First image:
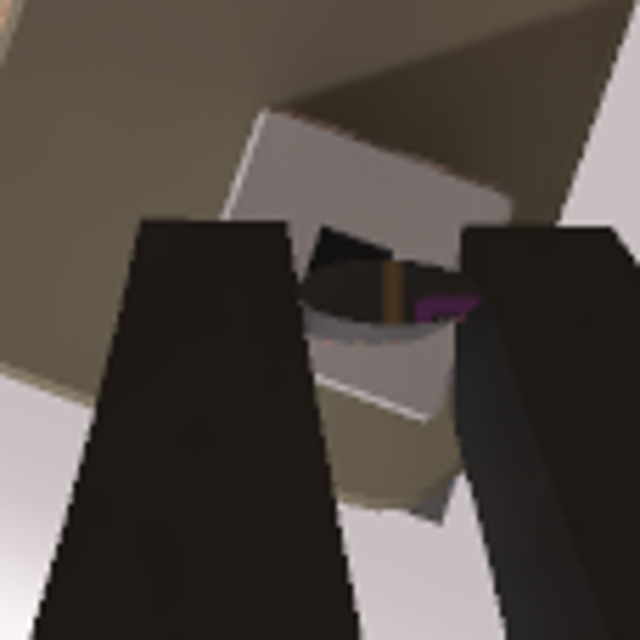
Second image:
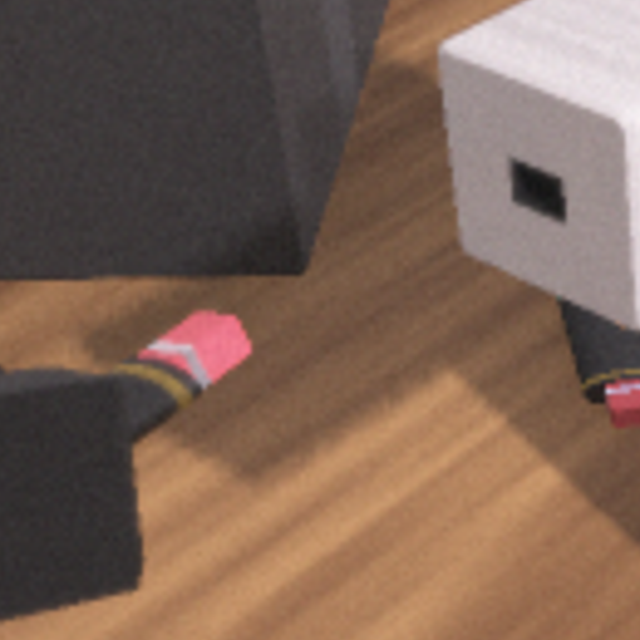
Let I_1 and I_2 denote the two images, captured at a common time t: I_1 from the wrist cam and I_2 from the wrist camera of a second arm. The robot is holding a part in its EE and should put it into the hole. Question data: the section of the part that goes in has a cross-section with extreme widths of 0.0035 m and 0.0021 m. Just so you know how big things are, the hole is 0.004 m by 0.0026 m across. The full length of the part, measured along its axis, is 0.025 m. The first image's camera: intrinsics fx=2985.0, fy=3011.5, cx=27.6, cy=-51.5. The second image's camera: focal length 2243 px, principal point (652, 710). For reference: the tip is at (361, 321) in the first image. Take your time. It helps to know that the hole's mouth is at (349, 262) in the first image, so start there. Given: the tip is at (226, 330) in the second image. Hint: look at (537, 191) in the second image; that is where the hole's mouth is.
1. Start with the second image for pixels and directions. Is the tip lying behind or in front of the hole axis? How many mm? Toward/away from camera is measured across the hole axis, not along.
0 mm
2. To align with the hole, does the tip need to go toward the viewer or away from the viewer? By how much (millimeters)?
0 mm
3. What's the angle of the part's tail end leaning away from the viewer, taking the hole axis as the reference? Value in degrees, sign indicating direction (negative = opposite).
3
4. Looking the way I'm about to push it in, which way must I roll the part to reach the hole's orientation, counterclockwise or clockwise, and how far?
Clockwise, 19°.
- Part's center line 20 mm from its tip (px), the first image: (382, 298)
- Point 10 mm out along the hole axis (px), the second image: (409, 264)
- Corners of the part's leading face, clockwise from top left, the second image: (198, 311), (234, 314), (254, 350), (217, 346)
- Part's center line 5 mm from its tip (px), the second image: (153, 384)
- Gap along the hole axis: 22 mm
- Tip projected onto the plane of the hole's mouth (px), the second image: (526, 161)
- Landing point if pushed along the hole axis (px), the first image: (351, 293)
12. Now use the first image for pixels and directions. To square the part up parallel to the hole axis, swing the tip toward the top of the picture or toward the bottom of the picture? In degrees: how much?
Up, 7°
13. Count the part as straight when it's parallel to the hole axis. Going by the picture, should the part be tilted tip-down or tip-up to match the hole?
tip-up
